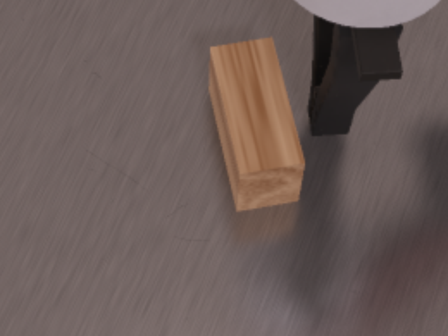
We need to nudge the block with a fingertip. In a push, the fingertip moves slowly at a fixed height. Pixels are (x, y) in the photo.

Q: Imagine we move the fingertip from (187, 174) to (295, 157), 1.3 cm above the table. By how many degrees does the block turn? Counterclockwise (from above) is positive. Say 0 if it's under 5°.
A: 55
